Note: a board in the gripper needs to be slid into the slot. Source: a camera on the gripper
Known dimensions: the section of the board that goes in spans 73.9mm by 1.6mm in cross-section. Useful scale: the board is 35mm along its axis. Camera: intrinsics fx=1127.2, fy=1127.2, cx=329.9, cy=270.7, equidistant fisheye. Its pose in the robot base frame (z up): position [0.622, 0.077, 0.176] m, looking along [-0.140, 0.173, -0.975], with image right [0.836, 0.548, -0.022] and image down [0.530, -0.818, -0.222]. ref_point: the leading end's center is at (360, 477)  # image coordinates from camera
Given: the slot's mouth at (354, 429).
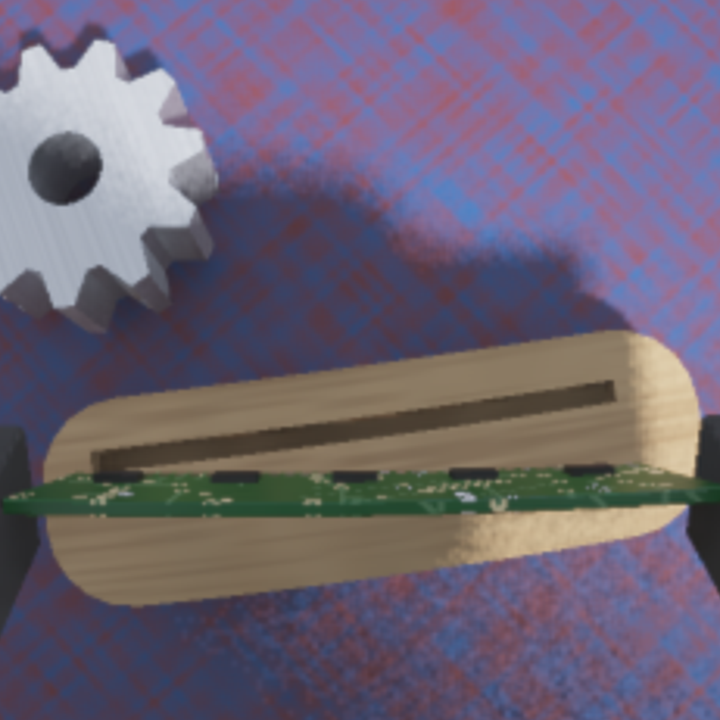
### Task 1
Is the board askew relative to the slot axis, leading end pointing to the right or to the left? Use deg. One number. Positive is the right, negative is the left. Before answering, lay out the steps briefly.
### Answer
Leading end at (360, 477)
30 mm back along its center line: (367, 503)
If it were straight, that would be at (362, 465)
The difference has a component of 5.1 px to the right
At about 9.79 px/mm, that's 5.1 / 9.79 = 0.5 mm
Its rear end leans asin(0.5 / 30) = 1° that way, so its leading end points to the left
Answer: -1

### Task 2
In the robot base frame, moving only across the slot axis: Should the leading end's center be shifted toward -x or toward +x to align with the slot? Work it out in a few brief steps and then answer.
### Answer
Move to the right ≈ -0.9 mm, along [0.84, 0.55, 0.00]
Move toward the bottom of the picture ≈ -7.3 mm, along [0.55, -0.84, 0.00]
x: -0.9 × 0.84 + -7.3 × 0.55 = -4.8 mm
Answer: -x

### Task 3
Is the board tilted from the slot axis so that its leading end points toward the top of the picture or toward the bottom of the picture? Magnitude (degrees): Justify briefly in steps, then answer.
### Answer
Leading end at (360, 477)
30 mm back along its center line: (367, 503)
If it were straight, that would be at (362, 465)
The difference has a component of 37.9 px toward the bottom of the picture
At about 9.73 px/mm, that's 37.9 / 9.73 = 3.9 mm
Its rear end leans asin(3.9 / 30) = 7° that way, so its leading end points toward the top of the picture
Answer: 7 degrees up

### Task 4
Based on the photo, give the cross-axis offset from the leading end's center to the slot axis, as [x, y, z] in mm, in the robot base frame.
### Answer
[-4.7, 5.6, 0.0]

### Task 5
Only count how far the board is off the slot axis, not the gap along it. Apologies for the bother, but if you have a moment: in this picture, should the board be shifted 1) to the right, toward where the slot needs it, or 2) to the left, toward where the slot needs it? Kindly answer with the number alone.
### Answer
2

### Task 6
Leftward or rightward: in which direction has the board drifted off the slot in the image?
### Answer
Rightward

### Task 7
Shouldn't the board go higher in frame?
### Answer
Yes

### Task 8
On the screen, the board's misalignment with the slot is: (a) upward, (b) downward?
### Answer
(b) downward

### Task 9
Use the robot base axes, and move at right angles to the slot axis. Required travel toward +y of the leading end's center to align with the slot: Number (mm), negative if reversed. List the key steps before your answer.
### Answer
Move to the right ≈ -0.9 mm, along [0.84, 0.55, 0.00]
Move toward the bottom of the picture ≈ -7.3 mm, along [0.55, -0.84, 0.00]
y: -0.9 × 0.55 + -7.3 × -0.84 = 5.6 mm
Answer: 5.6

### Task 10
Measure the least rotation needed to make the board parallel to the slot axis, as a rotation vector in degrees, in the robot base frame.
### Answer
[-6, -5, 0]

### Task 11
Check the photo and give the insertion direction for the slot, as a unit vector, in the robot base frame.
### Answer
[0.00, 0.00, -1.00]

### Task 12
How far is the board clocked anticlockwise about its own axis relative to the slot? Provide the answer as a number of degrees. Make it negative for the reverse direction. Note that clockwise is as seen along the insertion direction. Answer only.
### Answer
-7

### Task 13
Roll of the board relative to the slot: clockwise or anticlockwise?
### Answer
Clockwise
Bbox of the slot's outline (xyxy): [90, 379, 616, 473]
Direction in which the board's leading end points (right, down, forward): [0.00, 0.09, 1.00]

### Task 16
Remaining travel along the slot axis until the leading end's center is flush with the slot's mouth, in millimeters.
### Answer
Can't tell exactly from nearly end-on: roughly 10 to 27 mm. A side view would settle it.
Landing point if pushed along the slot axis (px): (360, 481)
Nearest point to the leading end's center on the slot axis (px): (353, 421)
